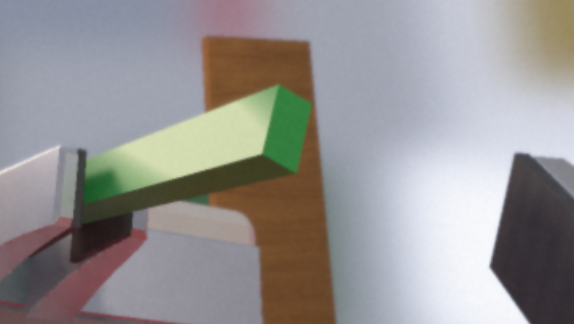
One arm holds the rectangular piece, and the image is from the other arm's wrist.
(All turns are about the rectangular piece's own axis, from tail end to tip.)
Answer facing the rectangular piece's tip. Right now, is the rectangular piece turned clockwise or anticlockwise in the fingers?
Clockwise
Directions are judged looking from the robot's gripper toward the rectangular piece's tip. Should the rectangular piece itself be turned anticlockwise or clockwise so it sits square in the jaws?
Clockwise
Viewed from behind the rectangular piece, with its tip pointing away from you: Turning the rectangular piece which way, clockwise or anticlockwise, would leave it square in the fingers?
Clockwise
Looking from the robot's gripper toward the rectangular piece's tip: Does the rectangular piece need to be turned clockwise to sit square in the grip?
Yes
